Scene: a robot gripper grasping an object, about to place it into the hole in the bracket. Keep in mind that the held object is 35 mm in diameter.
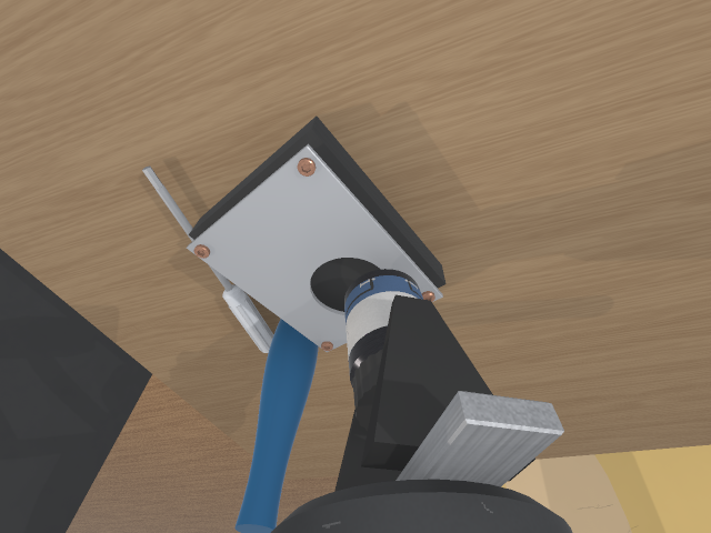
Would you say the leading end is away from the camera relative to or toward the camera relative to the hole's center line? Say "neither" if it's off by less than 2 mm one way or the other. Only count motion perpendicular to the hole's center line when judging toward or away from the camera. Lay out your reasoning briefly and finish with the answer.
Leading end at (382, 298), hole at (349, 288)
Gap along the axis ≈ 11.2 mm
Pushed straight in, it lands at (381, 281)
Its miss has a component of 8.3 px toward the camera
Scale that way ≈ 1.49 px/mm
Offset = 8.3 / 1.49 = 5.6 mm
Final answer: Toward
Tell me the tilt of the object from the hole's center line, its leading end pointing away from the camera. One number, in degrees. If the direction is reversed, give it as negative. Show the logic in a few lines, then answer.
Leading end at (382, 298)
10 mm back along its center line: (385, 312)
If it were straight, that would be at (382, 314)
The difference has a component of 1.9 px toward the camera
At about 1.56 px/mm, that's 1.9 / 1.56 = 1.2 mm
Its tail end leans asin(1.2 / 10) = 7° that way, so its leading end points away from the camera
Final answer: 7
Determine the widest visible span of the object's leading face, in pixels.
67 px
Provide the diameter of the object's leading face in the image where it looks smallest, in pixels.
52 px
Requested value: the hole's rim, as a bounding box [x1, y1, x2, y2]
[310, 257, 390, 315]
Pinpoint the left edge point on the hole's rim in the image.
(309, 287)
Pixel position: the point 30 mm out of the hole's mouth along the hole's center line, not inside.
(345, 337)
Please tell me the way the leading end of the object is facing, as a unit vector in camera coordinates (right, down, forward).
[-0.07, -0.55, 0.83]
